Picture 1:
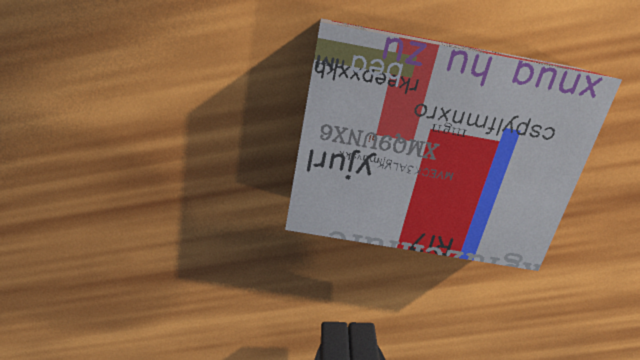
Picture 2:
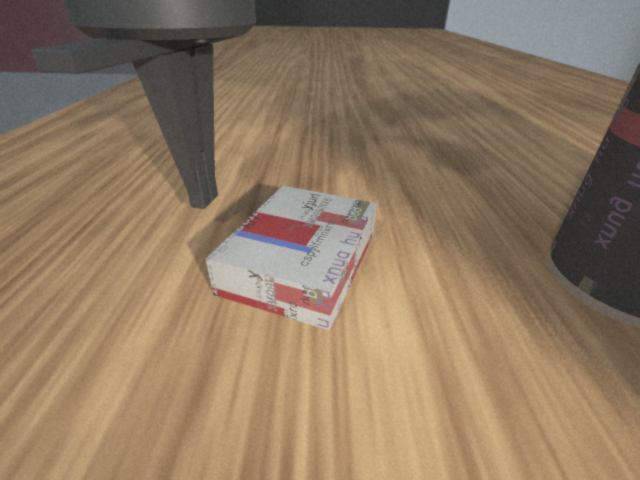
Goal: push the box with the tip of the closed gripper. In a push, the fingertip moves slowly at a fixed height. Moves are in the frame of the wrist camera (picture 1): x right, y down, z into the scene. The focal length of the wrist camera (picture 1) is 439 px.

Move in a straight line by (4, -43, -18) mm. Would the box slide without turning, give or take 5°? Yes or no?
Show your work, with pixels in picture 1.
The push goes from (347, 332) to (367, 199).
In picture 1, it goes mostly up.
The center of mass is at (432, 147). Projected to the push's height, it's at (436, 154).
The push's line passes left of the center of mass.
Pushing up, left of the center of mass, turns it clockwise.
Answer: No

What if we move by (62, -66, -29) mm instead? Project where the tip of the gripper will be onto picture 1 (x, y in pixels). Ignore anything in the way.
(601, 111)

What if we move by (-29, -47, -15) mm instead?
(248, 183)

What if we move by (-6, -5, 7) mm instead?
(327, 311)
